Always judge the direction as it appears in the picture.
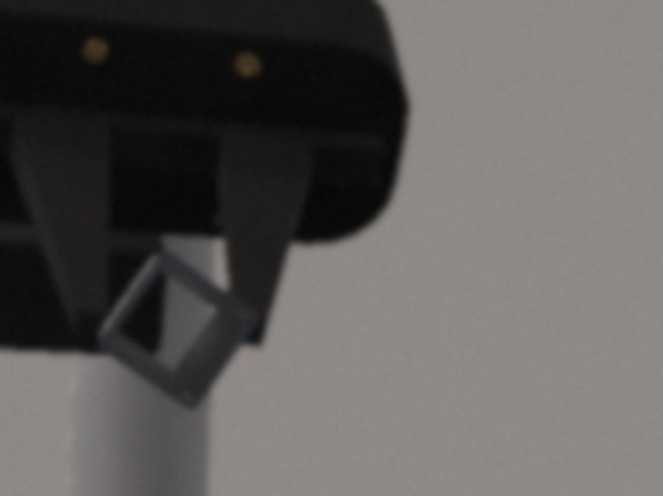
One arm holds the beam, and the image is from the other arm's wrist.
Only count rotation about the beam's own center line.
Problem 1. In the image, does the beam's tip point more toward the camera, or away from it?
Toward

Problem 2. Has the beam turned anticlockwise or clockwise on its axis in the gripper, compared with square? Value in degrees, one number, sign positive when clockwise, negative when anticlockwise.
32

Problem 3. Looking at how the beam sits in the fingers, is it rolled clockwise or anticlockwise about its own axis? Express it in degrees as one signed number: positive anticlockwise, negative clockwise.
-32
